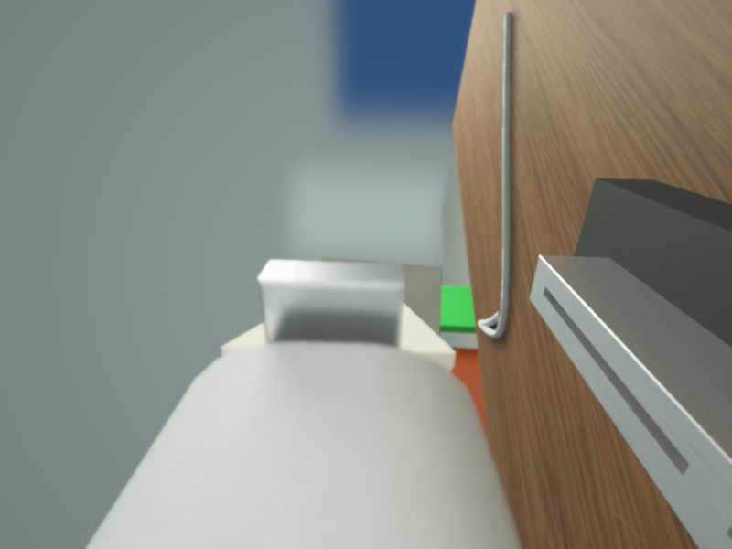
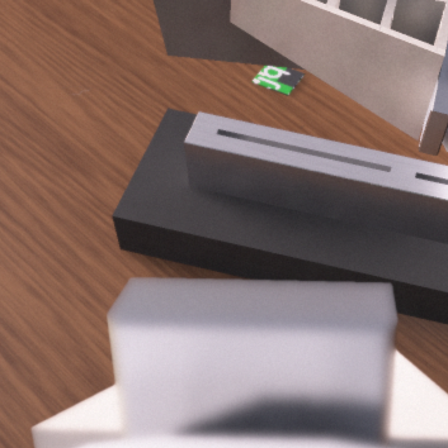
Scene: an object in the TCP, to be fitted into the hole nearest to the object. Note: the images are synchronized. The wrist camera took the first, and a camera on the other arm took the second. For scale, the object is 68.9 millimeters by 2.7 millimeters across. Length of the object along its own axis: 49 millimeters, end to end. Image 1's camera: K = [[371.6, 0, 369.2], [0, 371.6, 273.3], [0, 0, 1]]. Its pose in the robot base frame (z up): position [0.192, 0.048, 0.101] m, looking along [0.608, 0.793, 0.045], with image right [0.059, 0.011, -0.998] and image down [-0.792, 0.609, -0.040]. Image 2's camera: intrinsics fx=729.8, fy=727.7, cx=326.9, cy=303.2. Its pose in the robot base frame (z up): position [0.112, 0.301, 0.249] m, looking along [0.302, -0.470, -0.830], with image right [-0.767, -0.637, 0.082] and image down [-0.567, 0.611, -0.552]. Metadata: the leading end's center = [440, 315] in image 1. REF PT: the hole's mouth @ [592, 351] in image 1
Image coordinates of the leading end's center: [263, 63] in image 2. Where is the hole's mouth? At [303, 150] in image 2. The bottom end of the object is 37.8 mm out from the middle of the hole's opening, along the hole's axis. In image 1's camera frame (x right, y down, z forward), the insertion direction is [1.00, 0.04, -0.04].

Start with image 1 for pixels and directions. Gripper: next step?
Swing the object's rear end 4° toward the bottom of the picture and 6° to the near side, pivoting on its leading end. Move the object 8 mm toward the bottom of the picture and 14 mm to the near side. Then push it straight in.
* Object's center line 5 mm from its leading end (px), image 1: [423, 314]
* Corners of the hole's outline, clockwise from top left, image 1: [545, 286], [689, 464], [682, 476], [543, 293]
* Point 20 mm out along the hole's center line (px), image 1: [515, 347]
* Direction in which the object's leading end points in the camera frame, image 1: [0.98, 0.09, -0.16]
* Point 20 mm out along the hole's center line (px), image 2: [306, 110]
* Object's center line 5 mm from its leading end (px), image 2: [261, 50]
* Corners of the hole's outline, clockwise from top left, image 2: [218, 128], [391, 166], [390, 172], [215, 134]
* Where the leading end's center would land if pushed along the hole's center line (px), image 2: [262, 143]
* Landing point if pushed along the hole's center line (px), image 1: [565, 321]

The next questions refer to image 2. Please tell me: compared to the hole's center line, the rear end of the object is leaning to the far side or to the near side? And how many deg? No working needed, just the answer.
Far side, 1°

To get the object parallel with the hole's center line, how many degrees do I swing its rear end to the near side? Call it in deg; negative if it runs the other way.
+1
